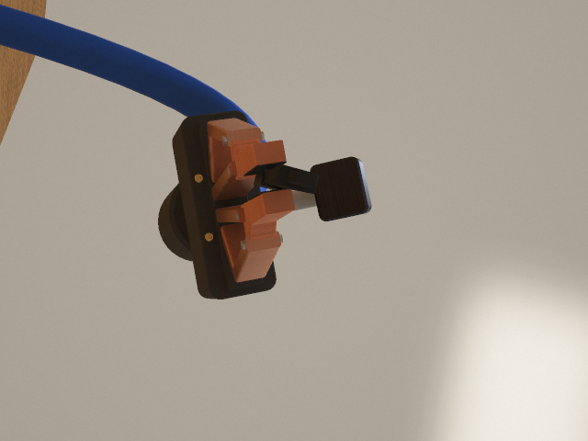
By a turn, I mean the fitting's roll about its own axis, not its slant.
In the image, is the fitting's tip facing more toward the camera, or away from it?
Toward
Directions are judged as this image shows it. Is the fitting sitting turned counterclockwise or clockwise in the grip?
Clockwise
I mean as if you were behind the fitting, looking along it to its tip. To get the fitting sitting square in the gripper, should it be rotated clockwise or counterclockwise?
Clockwise
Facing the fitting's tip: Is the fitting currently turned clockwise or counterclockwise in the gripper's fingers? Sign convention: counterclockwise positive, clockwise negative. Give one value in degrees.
-23.5
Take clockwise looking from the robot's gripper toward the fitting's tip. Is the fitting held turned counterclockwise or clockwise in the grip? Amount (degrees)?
Counterclockwise, 23.5°
